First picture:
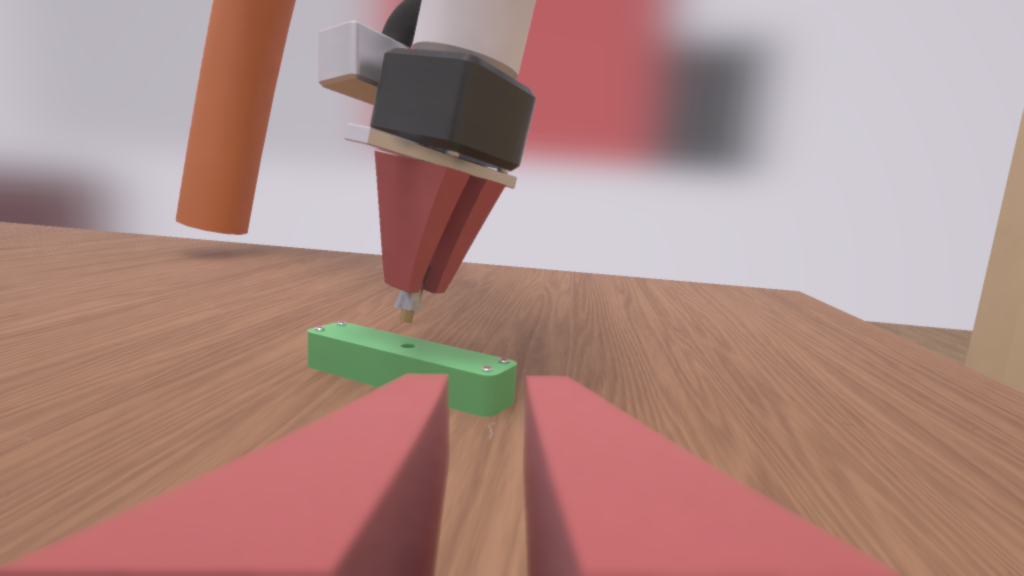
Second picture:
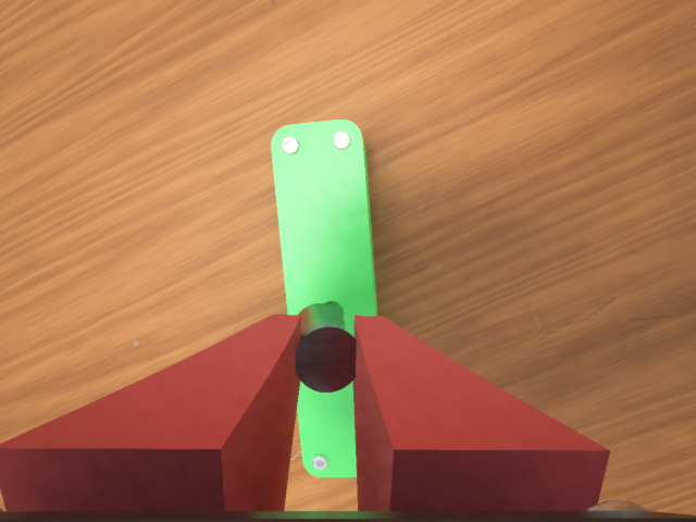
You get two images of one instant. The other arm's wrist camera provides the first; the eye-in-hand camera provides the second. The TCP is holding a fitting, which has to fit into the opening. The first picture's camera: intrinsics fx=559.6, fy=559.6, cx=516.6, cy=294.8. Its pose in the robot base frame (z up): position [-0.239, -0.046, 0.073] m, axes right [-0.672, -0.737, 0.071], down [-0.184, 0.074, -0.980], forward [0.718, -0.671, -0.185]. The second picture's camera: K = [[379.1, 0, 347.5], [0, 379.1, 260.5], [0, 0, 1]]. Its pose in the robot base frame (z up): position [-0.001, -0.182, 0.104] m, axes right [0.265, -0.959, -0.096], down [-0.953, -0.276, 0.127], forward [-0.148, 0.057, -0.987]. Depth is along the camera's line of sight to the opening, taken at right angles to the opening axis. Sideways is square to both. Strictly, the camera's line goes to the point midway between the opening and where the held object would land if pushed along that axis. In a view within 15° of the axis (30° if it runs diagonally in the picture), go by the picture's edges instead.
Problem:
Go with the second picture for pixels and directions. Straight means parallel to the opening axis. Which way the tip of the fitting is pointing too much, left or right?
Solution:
It points too much to the left.
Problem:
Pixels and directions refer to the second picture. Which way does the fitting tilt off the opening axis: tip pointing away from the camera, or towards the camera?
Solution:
Away
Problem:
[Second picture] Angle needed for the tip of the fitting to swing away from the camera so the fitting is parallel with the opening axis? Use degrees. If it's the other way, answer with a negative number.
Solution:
-8.3
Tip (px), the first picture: (405, 322)
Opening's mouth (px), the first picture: (408, 345)
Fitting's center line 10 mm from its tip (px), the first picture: (409, 299)
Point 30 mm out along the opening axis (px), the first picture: (410, 279)
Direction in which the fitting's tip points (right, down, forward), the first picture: [-0.19, 0.98, -0.04]
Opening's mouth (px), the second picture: (331, 312)
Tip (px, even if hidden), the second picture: (317, 322)
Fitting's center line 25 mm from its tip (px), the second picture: (327, 358)
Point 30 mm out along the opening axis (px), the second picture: (311, 351)
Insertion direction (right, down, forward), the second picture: [0.10, -0.13, 0.99]
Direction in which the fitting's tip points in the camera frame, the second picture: [-0.16, -0.10, 0.98]
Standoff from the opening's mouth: 11 mm
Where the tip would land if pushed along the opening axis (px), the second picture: (324, 311)
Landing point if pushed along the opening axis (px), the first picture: (404, 346)
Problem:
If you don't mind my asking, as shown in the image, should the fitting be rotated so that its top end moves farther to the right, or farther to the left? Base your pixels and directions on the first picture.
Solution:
Its top end should move 9.0° farther to the left.
